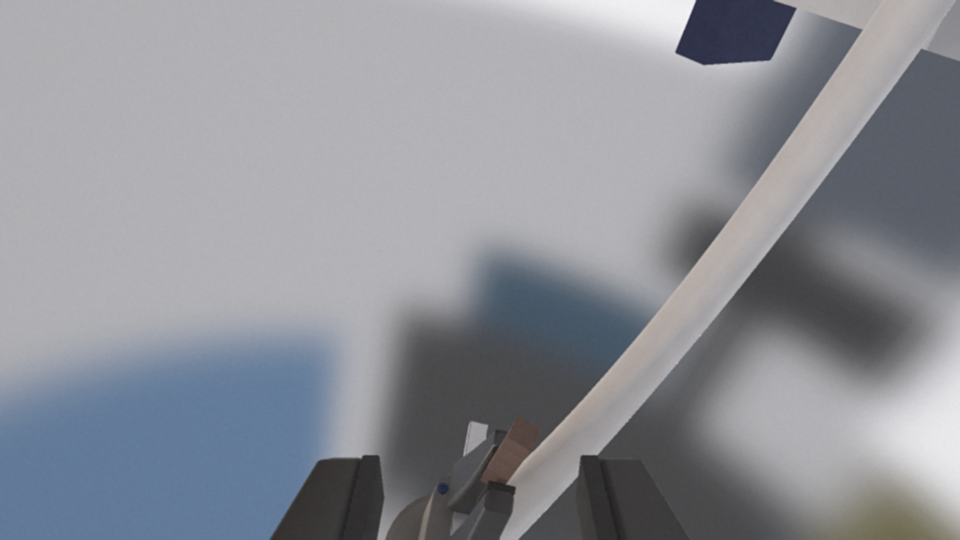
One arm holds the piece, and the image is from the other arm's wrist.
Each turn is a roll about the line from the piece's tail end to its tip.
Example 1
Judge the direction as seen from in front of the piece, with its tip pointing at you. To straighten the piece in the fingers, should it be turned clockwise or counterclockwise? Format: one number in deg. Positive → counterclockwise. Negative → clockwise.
19
